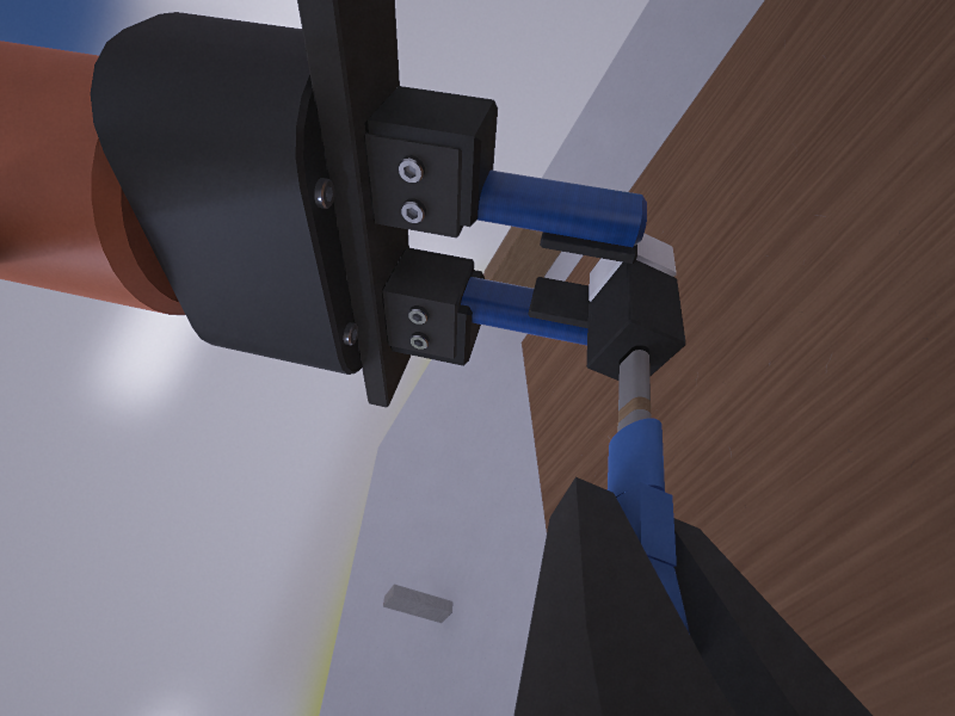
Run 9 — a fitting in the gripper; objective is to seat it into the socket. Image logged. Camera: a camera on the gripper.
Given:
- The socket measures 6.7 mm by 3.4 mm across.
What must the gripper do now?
It's lined up and straight, so push it straight in.
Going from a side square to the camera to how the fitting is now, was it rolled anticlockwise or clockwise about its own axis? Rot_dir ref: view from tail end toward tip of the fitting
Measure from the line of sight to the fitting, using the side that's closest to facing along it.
clockwise
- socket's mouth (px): x=634, y=357
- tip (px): x=634, y=360
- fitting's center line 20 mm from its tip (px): x=634, y=458
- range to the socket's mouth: 9.5 cm
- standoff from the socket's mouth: 1 mm
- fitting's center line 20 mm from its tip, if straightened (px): x=638, y=460
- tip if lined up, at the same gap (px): x=634, y=360
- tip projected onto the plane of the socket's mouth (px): x=633, y=357
